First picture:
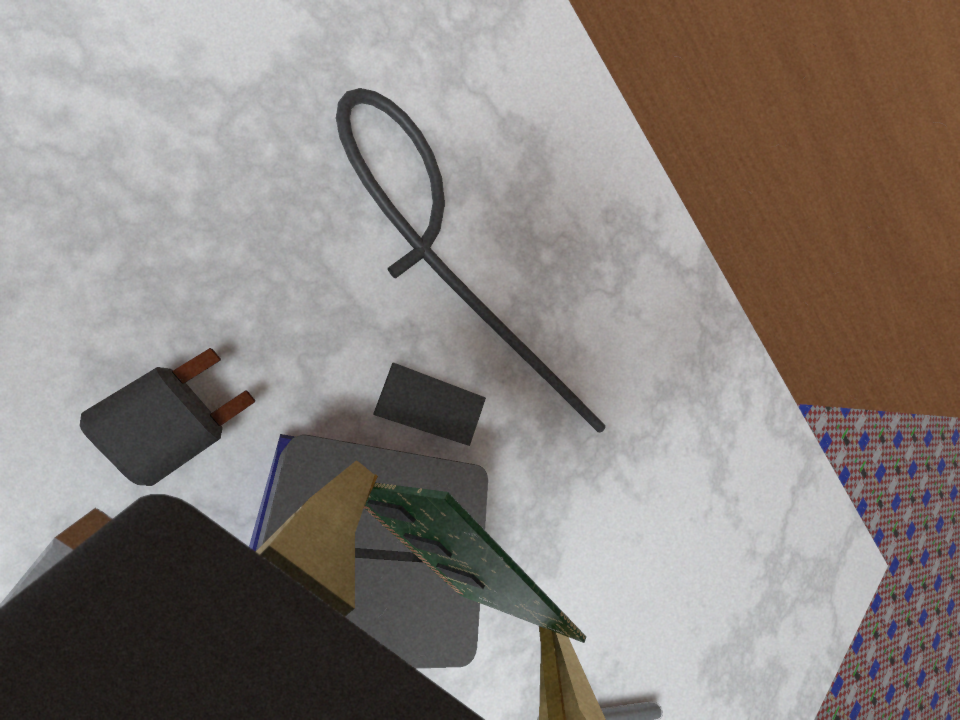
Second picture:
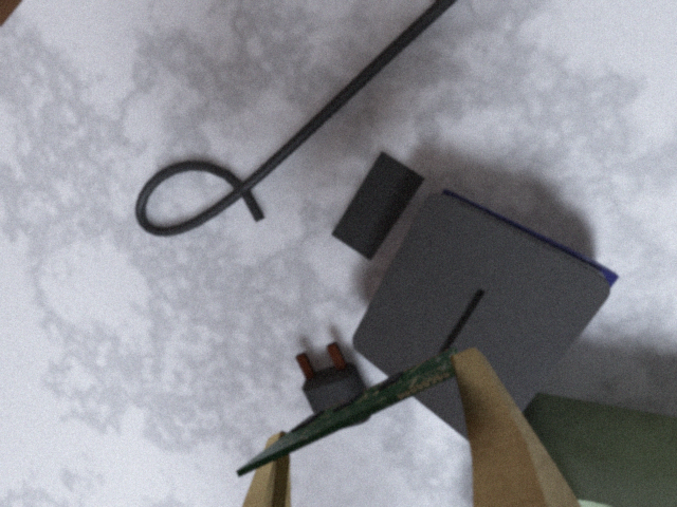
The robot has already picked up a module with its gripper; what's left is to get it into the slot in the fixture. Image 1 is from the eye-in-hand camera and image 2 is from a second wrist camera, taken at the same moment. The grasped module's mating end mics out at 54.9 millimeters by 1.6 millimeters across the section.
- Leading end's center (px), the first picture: [404, 541]
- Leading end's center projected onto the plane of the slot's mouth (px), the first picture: [352, 539]
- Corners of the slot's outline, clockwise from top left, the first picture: [281, 541], [425, 553], [424, 562], [278, 552]
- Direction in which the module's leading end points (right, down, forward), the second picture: [0.31, 0.12, 0.94]
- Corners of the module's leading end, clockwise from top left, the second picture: [311, 415], [452, 346], [455, 351], [313, 420]
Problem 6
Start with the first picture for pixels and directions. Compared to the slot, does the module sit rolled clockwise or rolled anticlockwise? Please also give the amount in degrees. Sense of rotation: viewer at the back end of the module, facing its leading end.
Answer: 29 deg clockwise
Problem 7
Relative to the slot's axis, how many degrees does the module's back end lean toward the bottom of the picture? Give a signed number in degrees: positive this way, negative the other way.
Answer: +8
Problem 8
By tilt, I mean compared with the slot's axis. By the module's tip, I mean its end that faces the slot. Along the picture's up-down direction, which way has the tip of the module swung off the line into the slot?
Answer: Upward
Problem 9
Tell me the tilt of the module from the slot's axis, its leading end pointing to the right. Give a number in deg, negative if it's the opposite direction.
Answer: -15
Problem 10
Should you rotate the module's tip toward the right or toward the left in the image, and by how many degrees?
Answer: Toward the right, 15°
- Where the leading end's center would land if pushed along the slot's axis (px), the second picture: [437, 340]
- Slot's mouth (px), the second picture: [449, 341]
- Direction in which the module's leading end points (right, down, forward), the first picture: [-0.68, 0.13, 0.72]
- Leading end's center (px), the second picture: [379, 385]
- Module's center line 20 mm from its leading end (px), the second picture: [364, 399]
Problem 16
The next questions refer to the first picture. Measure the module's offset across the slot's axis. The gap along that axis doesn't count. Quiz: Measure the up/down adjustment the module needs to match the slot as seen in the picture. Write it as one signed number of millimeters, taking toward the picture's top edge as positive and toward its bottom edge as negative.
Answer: -4.9 mm
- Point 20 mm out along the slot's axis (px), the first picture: [371, 554]
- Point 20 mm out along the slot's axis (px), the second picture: [435, 353]
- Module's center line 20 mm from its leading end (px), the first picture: [449, 554]
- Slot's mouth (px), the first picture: [357, 552]
